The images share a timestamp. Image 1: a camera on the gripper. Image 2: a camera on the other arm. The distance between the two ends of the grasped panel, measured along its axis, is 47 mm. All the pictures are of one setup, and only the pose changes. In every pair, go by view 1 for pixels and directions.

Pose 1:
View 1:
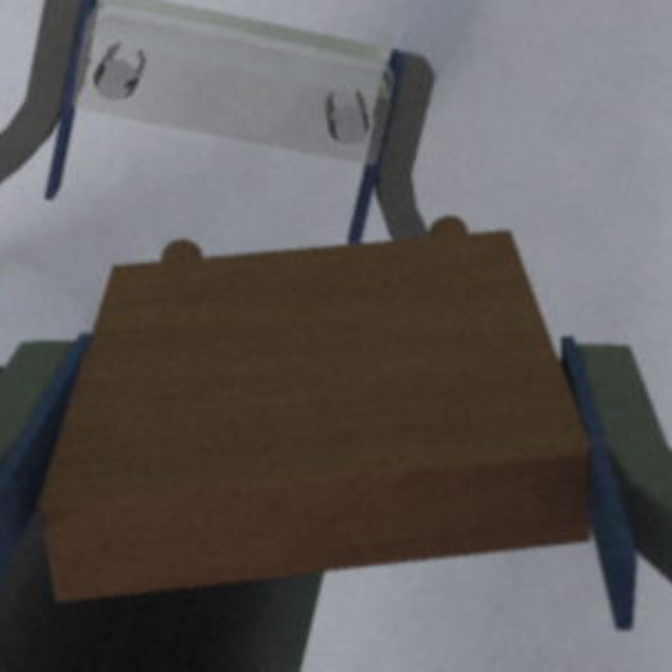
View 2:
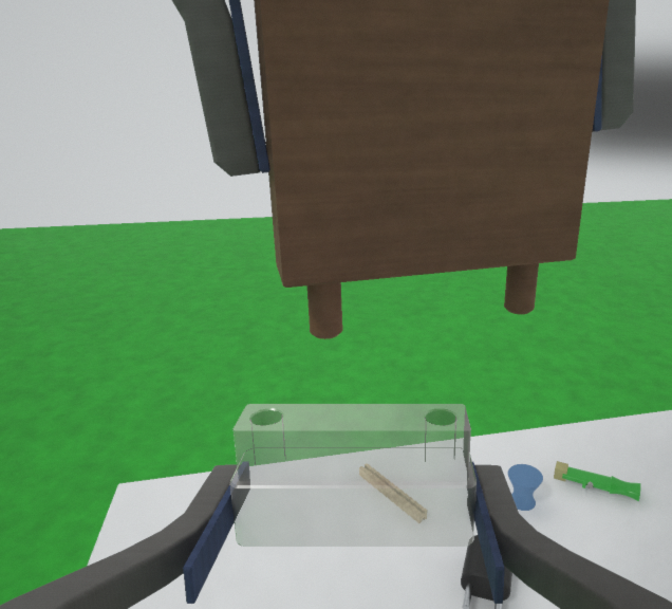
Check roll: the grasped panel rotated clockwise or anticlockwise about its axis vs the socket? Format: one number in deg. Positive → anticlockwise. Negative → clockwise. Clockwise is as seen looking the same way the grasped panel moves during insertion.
17
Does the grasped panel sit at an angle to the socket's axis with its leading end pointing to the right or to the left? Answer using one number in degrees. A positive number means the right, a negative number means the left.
1
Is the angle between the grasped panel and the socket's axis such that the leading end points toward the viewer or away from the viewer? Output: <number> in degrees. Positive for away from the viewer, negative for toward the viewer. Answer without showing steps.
-4
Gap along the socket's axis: 21.6 mm

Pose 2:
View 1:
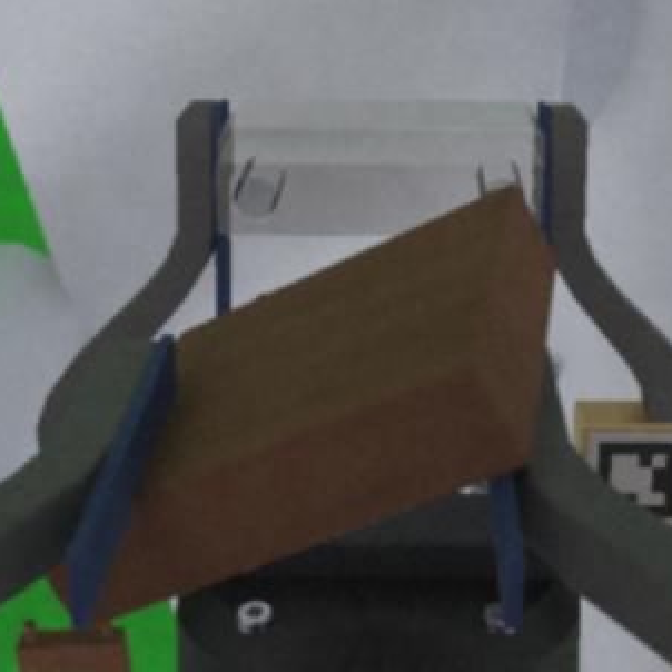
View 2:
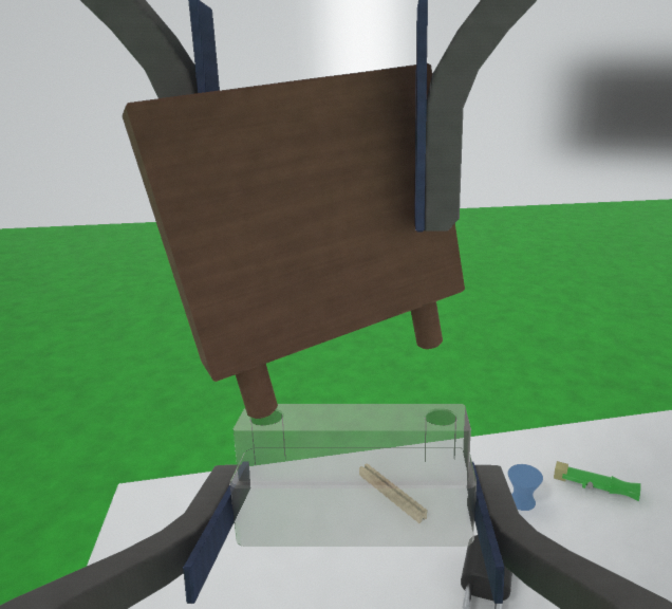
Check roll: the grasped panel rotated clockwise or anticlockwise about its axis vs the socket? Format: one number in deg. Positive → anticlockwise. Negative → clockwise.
30
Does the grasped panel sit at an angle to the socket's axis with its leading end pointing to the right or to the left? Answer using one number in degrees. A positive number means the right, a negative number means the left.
10
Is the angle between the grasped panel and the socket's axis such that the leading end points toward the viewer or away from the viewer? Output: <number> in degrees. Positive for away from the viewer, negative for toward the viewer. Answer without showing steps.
-1
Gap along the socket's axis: 10.0 mm
